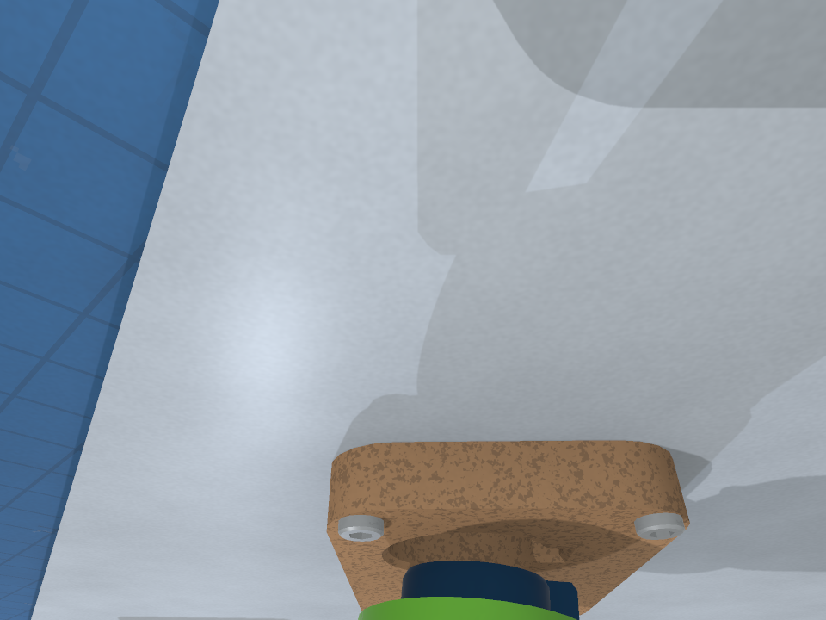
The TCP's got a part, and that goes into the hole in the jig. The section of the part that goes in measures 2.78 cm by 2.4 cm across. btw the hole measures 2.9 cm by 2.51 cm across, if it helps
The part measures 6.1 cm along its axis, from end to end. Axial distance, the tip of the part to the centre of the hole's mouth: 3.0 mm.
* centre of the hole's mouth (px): (464, 556)
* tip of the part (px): (475, 579)
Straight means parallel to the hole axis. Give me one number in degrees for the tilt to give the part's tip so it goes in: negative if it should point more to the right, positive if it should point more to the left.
+5°
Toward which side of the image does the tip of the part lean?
Right
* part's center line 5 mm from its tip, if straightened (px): (477, 612)
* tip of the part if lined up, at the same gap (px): (465, 575)
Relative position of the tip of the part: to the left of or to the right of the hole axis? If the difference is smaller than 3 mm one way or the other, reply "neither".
neither
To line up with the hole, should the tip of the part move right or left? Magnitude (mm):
1.6 mm left
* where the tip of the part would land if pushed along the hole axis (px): (474, 559)
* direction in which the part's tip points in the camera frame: [0.09, -0.81, 0.59]
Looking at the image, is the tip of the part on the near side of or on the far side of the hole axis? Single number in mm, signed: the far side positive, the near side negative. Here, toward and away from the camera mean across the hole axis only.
+2.6
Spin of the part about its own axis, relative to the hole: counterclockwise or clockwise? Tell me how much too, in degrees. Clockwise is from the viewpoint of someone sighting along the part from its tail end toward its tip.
3 degrees counterclockwise
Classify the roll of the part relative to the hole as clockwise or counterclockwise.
counterclockwise
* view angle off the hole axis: 76 degrees
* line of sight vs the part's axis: 78 degrees
